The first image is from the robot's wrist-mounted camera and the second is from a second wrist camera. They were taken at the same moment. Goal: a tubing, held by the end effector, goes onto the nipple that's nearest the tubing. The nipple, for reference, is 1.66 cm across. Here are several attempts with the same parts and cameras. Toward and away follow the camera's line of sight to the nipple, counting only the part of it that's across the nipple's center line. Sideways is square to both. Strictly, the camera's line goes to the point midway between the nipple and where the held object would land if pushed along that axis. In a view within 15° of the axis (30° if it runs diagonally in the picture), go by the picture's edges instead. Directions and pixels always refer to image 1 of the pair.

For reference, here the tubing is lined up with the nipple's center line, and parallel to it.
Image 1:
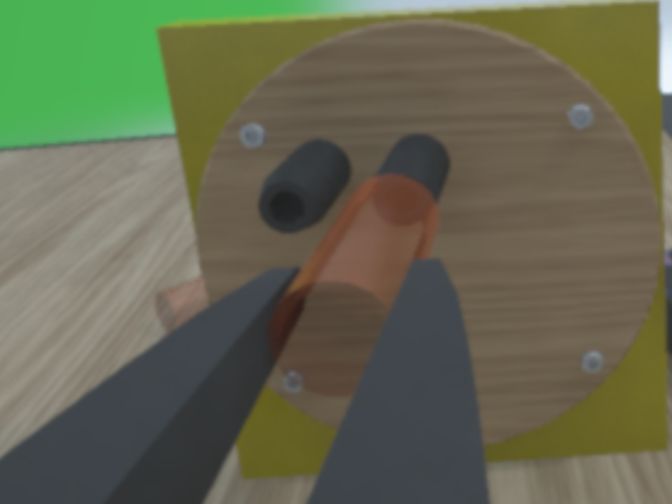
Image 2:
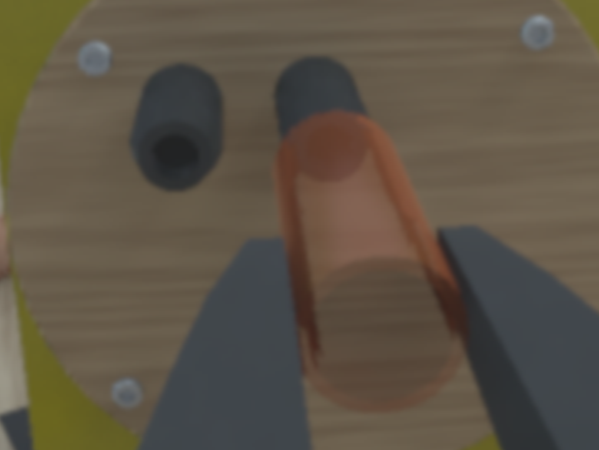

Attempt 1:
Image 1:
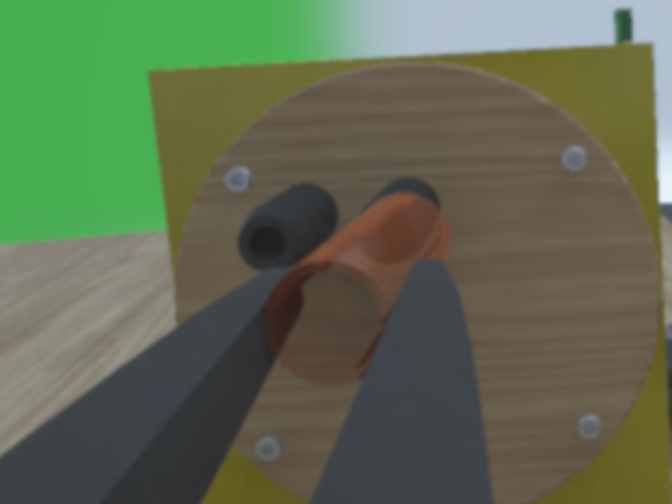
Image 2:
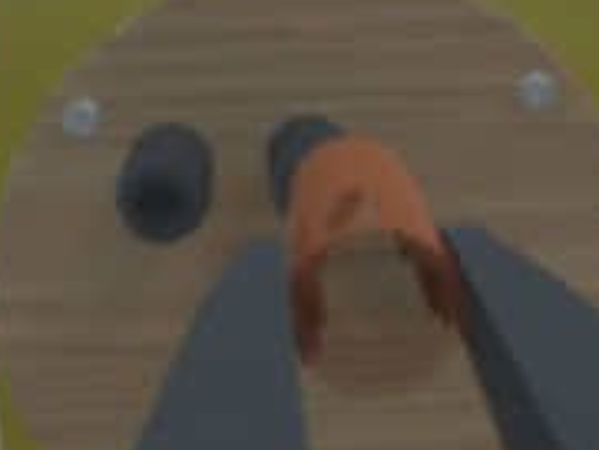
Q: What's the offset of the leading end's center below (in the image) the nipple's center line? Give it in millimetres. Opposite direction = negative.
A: -0.3
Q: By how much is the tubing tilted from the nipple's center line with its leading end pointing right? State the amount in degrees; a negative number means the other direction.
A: 3
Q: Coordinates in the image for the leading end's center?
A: (405, 238)
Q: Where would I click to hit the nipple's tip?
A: (386, 236)

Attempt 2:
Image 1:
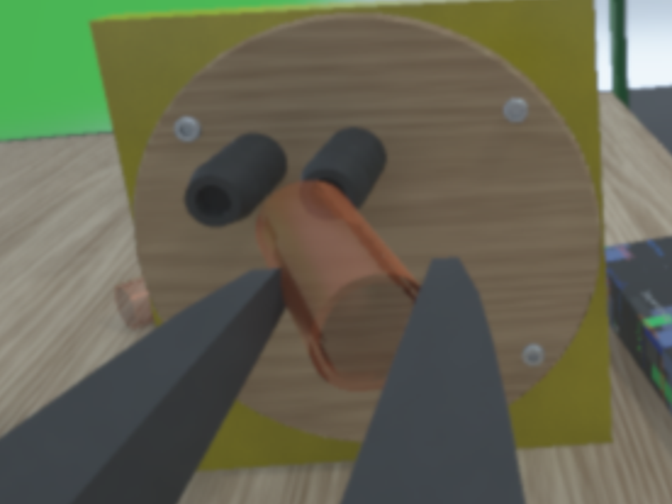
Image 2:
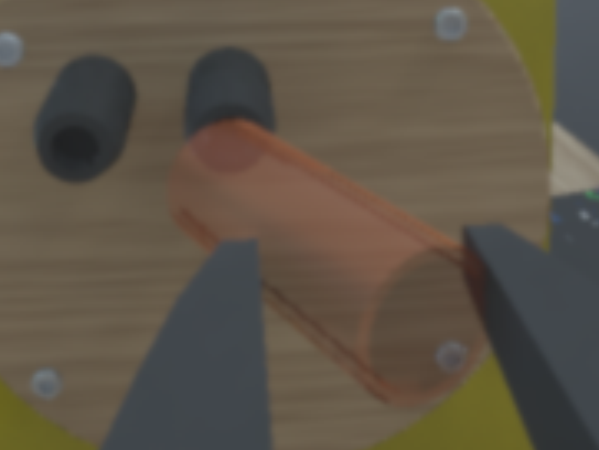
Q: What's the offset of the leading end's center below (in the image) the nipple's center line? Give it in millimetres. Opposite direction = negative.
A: 1.4
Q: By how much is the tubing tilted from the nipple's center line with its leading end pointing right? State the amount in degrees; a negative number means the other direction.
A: -27
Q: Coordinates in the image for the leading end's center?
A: (305, 226)
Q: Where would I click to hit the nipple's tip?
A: (327, 194)
